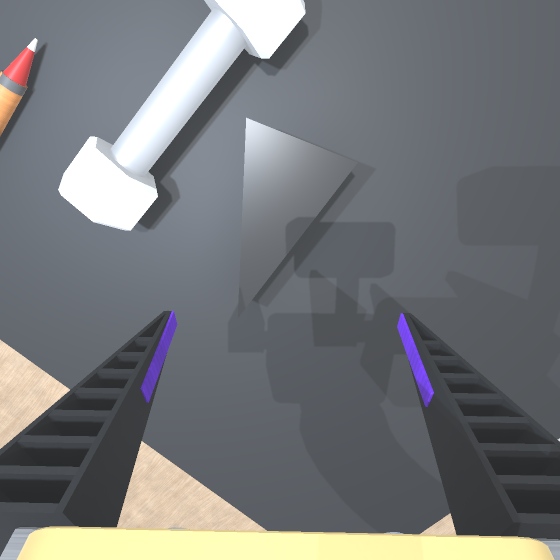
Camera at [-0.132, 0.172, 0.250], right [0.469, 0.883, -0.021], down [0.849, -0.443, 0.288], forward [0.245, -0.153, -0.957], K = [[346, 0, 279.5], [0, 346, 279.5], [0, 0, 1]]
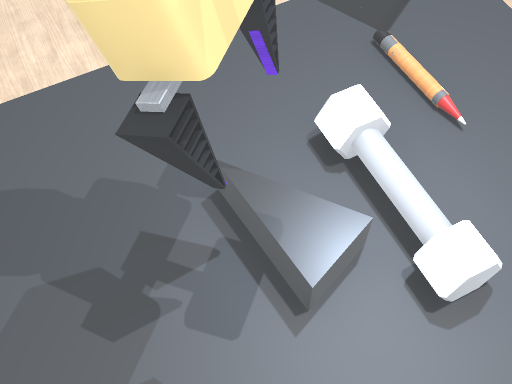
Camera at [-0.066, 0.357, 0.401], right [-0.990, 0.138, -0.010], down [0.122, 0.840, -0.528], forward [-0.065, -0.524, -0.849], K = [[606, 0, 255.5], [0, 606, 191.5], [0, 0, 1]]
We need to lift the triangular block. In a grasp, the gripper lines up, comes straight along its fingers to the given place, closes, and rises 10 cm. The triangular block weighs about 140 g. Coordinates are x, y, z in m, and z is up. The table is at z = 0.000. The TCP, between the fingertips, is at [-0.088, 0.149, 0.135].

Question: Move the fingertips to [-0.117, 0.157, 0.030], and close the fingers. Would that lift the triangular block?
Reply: Yes.

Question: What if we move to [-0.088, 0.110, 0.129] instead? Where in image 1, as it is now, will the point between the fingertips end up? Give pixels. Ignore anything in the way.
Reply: [198, 356]

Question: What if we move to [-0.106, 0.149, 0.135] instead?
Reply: [263, 277]

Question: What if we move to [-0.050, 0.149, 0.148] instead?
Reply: [336, 421]

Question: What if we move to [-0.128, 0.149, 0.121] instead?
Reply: [237, 215]
